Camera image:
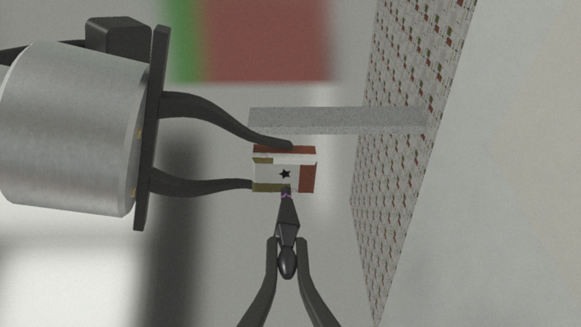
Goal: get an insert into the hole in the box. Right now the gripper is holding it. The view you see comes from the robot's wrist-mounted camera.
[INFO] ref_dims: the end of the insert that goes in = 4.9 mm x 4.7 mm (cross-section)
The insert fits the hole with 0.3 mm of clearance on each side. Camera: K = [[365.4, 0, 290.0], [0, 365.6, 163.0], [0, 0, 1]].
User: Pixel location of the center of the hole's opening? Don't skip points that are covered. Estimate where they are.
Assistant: (285,174)
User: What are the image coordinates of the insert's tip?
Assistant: (286,188)
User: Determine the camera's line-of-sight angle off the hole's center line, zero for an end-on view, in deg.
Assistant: 37
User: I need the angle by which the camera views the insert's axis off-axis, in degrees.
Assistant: 39
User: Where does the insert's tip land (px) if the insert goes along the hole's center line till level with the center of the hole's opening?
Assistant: (285,166)
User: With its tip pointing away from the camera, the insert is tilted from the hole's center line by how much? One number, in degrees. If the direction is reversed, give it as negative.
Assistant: 0
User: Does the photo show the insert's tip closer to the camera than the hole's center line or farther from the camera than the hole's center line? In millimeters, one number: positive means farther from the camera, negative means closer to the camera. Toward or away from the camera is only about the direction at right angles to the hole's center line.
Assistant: -5
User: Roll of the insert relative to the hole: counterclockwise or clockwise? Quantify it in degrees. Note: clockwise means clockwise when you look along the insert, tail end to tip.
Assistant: Hard to tell from this view: somewhere between 19° clockwise and 12° counterclockwise. A closer look or another angle would help.
